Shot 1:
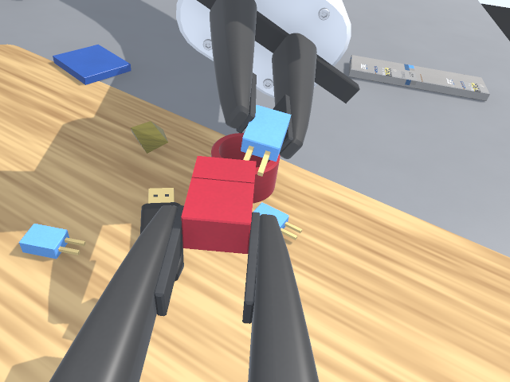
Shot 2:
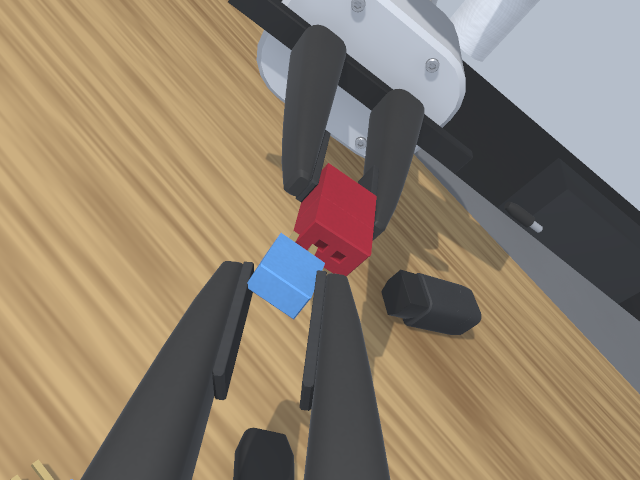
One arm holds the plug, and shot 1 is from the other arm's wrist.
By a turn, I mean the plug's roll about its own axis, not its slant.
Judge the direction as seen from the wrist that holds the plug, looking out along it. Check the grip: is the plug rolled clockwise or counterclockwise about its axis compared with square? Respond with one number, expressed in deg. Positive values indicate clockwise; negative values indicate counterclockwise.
27.7
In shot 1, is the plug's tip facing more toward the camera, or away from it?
Toward
